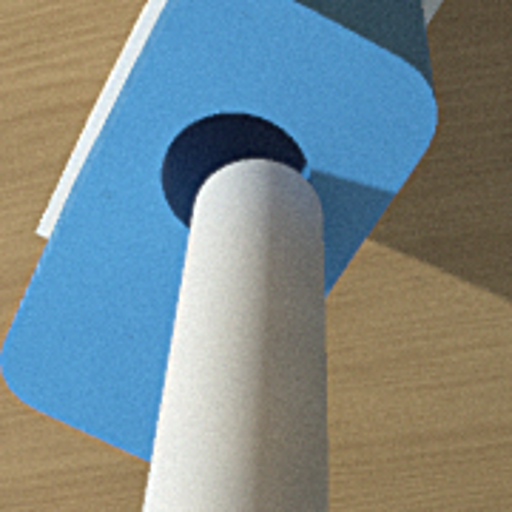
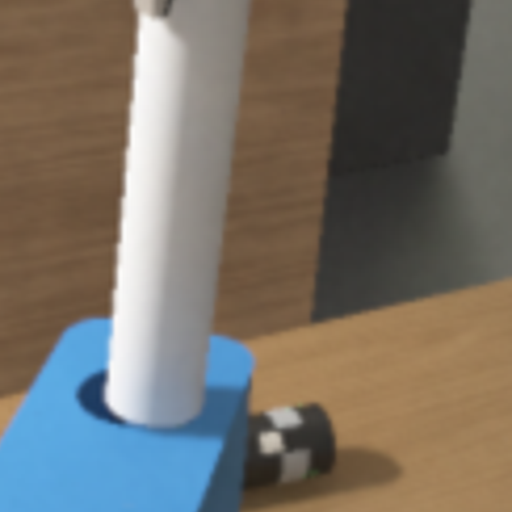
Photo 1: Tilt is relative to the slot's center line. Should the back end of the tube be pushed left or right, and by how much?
Left, 2°
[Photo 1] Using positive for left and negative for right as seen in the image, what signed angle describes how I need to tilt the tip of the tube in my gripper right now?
-2°
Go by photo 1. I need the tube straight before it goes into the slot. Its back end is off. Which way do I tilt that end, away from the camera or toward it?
Away from the camera.
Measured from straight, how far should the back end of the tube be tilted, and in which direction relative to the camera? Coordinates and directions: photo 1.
2°, away from the camera
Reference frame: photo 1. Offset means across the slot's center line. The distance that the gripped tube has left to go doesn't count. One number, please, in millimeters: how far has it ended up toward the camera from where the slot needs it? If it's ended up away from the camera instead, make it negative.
-4 mm
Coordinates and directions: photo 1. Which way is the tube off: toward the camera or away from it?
Away from the camera, 4 mm.
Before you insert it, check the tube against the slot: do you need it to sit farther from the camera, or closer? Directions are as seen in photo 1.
Closer
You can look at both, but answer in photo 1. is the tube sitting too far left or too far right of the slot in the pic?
too far right
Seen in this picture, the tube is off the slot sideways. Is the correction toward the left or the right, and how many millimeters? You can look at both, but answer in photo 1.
Toward the left, 4 mm
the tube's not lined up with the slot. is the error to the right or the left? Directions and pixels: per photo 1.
to the right
